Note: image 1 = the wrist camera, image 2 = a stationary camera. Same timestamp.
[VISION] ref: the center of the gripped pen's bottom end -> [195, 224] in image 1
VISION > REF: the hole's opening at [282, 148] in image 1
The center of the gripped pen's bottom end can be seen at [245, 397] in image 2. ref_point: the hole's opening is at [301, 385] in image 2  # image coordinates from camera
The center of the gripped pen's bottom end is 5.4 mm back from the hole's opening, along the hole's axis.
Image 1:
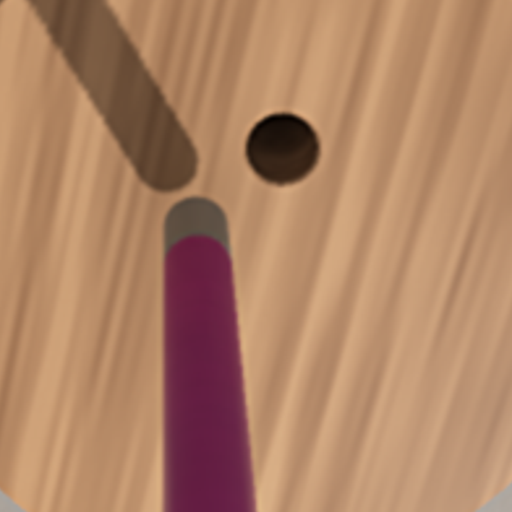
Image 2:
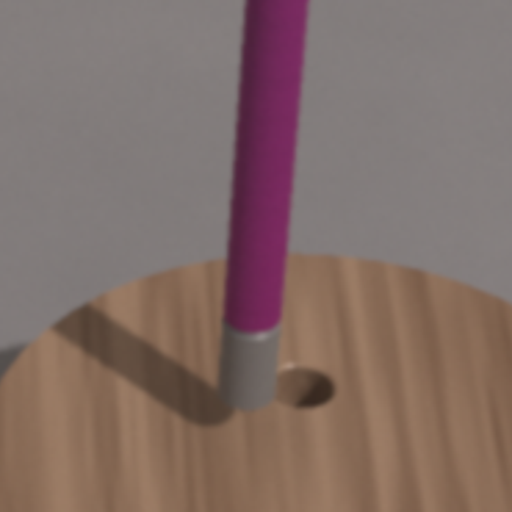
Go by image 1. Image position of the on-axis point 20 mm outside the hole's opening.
[294, 209]

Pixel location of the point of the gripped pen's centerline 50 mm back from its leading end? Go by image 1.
[205, 429]

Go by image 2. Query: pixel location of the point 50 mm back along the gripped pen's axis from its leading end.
[272, 51]

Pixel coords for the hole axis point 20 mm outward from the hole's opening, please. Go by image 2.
[313, 257]

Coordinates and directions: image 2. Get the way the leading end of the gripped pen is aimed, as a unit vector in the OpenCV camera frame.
[-0.01, 0.74, 0.67]

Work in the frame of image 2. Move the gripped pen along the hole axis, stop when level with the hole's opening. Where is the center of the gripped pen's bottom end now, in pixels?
[242, 431]

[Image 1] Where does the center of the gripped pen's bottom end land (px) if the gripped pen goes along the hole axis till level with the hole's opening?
[195, 207]

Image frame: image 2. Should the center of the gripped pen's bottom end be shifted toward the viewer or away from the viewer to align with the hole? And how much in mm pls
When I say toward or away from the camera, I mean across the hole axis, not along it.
Away, 10 mm

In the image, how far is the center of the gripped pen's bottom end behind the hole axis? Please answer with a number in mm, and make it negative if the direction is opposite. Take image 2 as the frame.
-10

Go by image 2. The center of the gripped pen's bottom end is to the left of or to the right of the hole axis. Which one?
Left

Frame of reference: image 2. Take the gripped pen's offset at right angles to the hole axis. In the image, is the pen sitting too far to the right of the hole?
No

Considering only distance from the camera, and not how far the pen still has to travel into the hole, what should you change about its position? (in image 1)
Move it closer to the camera

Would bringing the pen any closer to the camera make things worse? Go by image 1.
No
